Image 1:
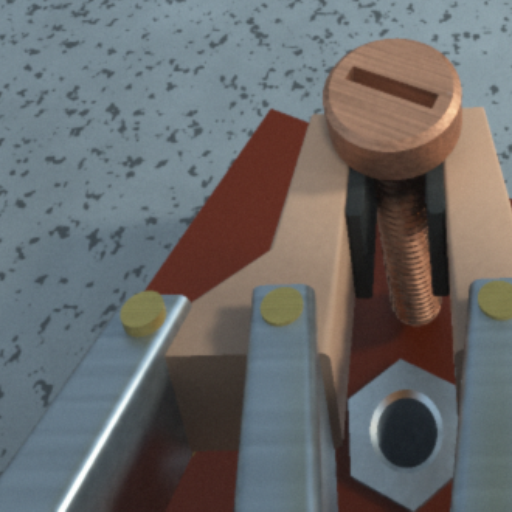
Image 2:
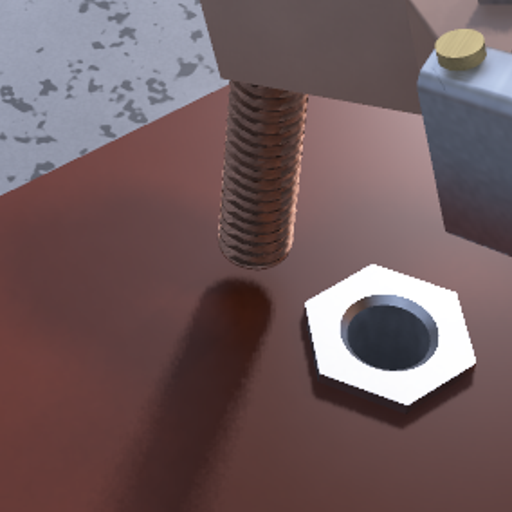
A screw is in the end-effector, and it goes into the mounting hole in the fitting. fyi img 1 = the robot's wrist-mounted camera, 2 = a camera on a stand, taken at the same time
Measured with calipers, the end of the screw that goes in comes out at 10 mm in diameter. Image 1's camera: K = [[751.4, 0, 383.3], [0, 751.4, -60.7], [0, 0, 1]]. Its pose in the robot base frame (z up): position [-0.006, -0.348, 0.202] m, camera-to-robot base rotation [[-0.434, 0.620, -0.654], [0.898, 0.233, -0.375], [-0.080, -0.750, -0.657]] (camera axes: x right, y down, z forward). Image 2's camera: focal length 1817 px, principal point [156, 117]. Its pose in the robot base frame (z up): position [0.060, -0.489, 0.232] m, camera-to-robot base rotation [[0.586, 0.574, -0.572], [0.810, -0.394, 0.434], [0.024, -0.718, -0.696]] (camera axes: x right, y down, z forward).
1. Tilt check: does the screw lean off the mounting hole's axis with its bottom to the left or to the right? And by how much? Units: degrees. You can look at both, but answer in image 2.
0.0 deg
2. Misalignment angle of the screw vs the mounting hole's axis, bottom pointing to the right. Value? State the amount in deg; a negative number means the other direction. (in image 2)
0.0
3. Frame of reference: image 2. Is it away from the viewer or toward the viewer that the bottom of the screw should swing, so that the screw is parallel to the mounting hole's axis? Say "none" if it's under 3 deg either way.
none
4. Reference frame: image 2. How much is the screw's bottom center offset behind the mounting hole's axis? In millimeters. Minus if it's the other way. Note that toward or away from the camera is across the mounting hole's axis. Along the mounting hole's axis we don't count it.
9.2
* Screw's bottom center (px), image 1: [416, 301]
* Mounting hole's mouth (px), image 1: [406, 430]
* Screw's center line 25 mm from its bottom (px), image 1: [409, 238]
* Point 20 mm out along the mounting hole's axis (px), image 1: [399, 389]
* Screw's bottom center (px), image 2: [254, 244]
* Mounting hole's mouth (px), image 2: [389, 332]
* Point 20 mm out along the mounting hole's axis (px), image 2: [408, 226]
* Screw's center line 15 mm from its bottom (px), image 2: [261, 164]
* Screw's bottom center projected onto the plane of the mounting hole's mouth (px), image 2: [253, 258]
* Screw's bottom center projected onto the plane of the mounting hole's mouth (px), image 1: [417, 307]
